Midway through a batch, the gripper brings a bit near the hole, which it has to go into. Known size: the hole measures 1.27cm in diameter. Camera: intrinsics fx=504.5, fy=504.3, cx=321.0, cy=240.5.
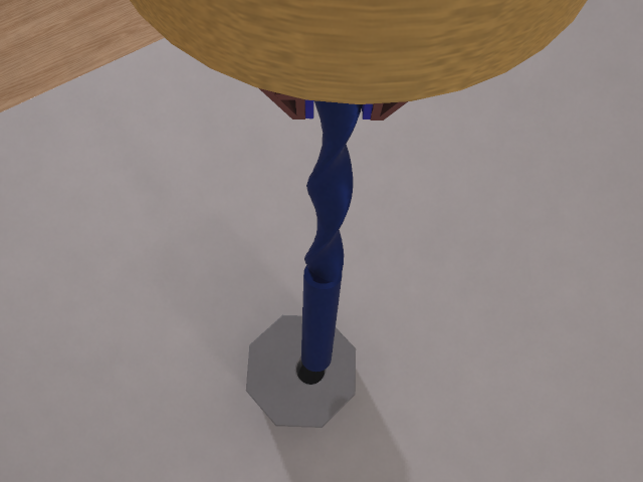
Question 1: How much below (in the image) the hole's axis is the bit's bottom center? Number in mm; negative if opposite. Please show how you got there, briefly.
Bottom at (316, 359), hole at (310, 369)
Gap along the axis ≈ 15.7 mm
Pushed straight in, it lands at (316, 362)
Its miss has a component of 6.4 px toward the top of the picture
Scale that way ≈ 2.35 px/mm
Offset = 6.4 / 2.35 = 2.7 mm
=> -2.7
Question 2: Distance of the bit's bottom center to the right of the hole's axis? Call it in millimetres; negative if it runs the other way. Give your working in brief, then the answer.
Bottom at (316, 359), hole at (310, 369)
Gap along the axis ≈ 15.7 mm
Pushed straight in, it lands at (316, 362)
Its miss has a component of 5.2 px to the right
Scale that way ≈ 2.29 px/mm
Offset = 5.2 / 2.29 = 2.3 mm
=> +2.3
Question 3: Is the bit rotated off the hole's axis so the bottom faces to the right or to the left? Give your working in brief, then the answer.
Bottom at (316, 359)
50 mm back along its center line: (321, 287)
If it were straight, that would be at (316, 342)
The difference has a component of 5.2 px to the right
At about 3.09 px/mm, that's 5.2 / 3.09 = 1.7 mm
Its tail end leans asin(1.7 / 50) = 2° that way, so its bottom points to the left
=> left
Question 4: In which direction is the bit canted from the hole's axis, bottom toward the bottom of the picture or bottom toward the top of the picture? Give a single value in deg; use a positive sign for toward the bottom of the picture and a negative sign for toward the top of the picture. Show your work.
Bottom at (316, 359)
50 mm back along its center line: (321, 287)
If it were straight, that would be at (316, 342)
The difference has a component of 56.8 px toward the top of the picture
At about 3.07 px/mm, that's 56.8 / 3.07 = 18.5 mm
Its tail end leans asin(18.5 / 50) = 22° that way, so its bottom points toward the bottom of the picture
=> +22
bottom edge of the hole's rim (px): (310, 384)
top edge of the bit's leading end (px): (316, 348)
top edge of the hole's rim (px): (310, 354)
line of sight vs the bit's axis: 28°
